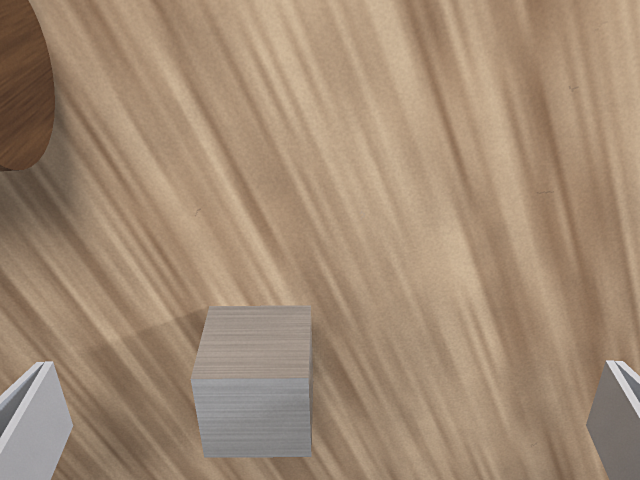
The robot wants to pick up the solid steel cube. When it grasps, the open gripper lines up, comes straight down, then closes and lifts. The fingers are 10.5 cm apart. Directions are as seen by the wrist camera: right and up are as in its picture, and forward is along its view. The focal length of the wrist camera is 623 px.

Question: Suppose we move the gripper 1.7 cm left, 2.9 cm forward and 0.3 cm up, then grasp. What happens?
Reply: It's held firmly, and lifts cleanly.
